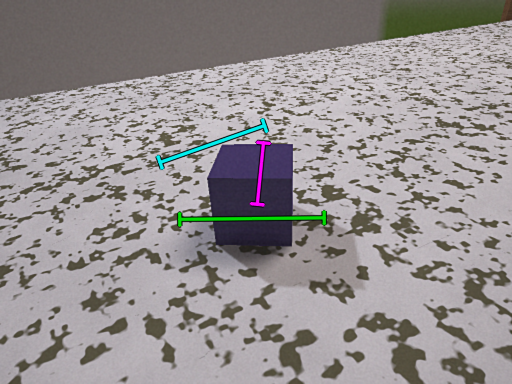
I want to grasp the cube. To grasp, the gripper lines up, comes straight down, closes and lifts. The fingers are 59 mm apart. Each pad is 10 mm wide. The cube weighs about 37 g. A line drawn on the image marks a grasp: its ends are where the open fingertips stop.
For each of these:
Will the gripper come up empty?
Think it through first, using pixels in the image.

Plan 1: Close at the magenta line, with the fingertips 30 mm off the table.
Open fingertips: (257, 204) and (263, 142)
Way in: clear.
The fingers overlap it by 5 mm from their tips.
Width at the pads: 34 mm
Once gripped, the pads press on it head-on.
Weight: about 37 g
Center of mass: (255, 193), 3 mm horizontally from the middle of where it's gripped
The pads can hold that.
Answer: No.
